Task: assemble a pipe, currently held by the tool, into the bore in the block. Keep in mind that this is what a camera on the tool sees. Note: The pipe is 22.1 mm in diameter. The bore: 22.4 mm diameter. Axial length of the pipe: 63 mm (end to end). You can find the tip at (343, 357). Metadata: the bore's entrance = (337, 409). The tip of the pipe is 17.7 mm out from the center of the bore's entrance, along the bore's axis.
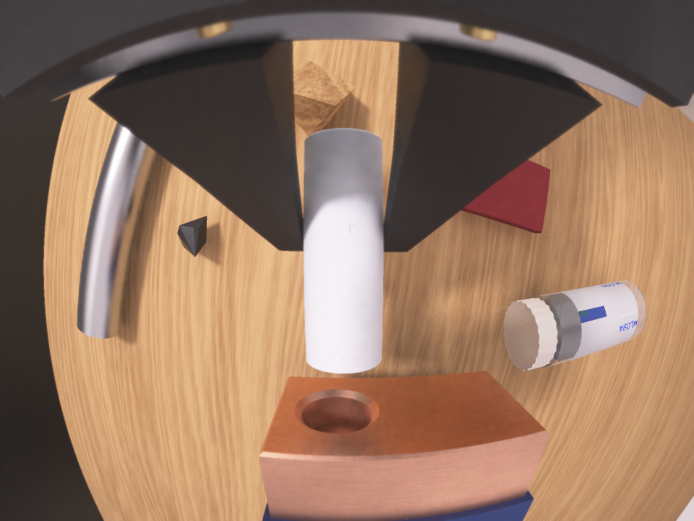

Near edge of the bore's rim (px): (336, 429)
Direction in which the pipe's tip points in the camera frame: [0.00, 1.00, 0.07]
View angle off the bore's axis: 58 deg
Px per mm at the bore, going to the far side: 1.7
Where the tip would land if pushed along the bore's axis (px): (343, 408)
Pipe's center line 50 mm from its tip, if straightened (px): (345, 183)
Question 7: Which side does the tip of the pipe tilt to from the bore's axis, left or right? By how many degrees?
Right, 1 deg
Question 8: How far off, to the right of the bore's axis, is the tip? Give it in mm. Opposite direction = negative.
2
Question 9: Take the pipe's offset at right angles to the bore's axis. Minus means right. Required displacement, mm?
2 mm
